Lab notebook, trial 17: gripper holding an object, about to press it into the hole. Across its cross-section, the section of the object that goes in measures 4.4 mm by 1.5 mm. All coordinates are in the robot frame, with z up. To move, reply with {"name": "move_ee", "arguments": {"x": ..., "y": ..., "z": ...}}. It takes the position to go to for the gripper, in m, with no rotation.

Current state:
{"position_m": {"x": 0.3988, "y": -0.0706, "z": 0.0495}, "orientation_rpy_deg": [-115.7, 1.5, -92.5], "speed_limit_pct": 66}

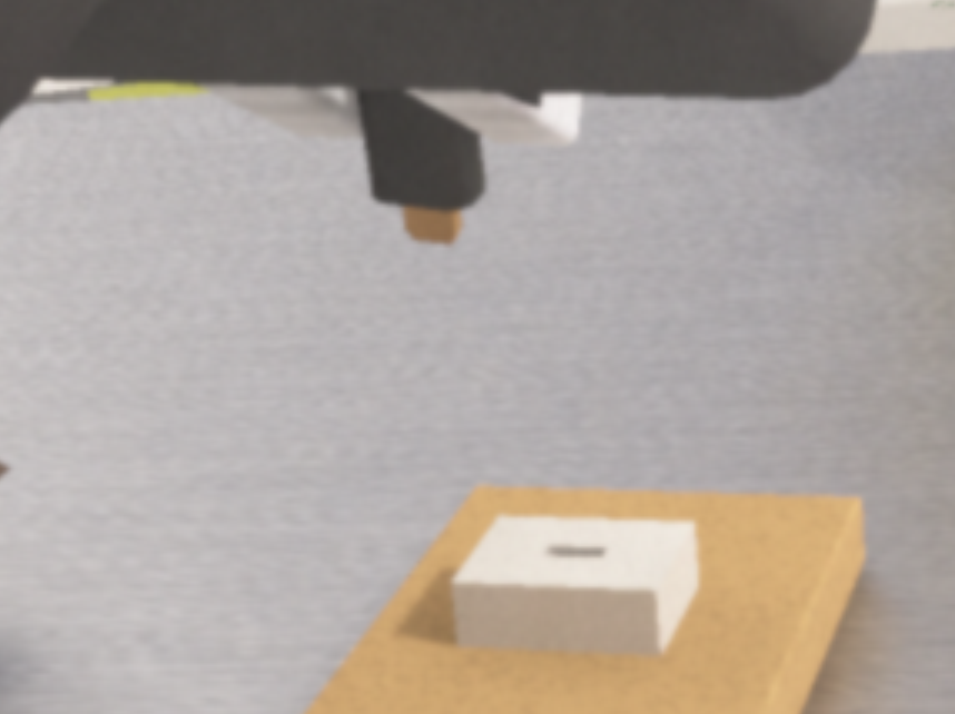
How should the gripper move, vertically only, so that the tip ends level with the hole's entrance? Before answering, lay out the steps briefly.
Now at {"x": 0.3988, "y": -0.0706, "z": 0.0495}
Move by {"x": 0.0000, "y": 0.0000, "z": -0.0256}
x: 0.3988 + 0.0000 = 0.3988
y: -0.0706 + 0.0000 = -0.0706
z: 0.0495 - 0.0256 = 0.0239
Answer: {"name": "move_ee", "arguments": {"x": 0.3988, "y": -0.0706, "z": 0.0239}}
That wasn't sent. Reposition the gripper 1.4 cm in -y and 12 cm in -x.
{"name": "move_ee", "arguments": {"x": 0.2788, "y": -0.0846, "z": 0.0495}}
